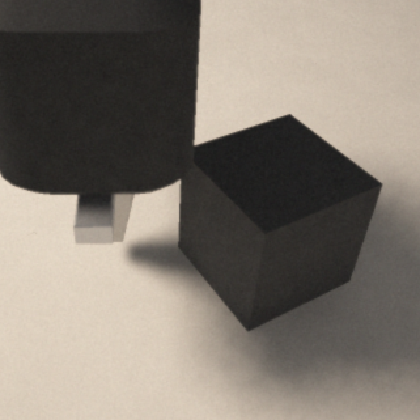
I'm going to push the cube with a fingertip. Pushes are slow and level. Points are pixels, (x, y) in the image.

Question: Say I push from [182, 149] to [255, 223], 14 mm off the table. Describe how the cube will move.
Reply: It slides along with almost no turn.
